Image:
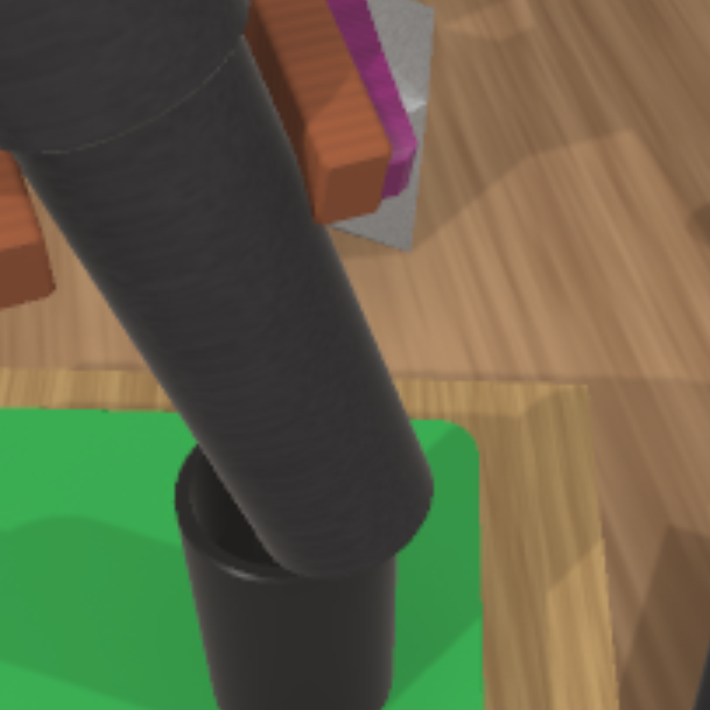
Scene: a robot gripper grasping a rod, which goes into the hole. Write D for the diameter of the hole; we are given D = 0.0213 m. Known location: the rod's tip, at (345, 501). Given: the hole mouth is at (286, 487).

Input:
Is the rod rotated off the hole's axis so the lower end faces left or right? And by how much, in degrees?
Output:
right, 17 degrees
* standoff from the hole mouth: 4.1 mm
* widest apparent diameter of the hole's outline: 191 px
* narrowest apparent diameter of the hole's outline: 151 px
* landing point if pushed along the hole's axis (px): (346, 523)
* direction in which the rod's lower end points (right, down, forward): [0.27, 0.61, 0.75]
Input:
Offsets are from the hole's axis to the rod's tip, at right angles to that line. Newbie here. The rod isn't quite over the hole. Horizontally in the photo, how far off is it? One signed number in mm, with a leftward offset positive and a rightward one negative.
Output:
-6.3 mm
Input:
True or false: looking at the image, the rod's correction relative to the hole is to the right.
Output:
False
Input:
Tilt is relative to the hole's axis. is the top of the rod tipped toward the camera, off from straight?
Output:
no
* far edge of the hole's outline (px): (283, 415)
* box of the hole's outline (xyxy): [190, 415, 381, 566]
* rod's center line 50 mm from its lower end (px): (141, 120)
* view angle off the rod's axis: 41 degrees
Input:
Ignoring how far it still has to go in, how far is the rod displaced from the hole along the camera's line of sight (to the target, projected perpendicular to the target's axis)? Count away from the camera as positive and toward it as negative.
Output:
-5.5 mm
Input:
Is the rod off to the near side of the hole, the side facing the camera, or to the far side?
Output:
near
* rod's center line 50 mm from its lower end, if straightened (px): (334, 102)
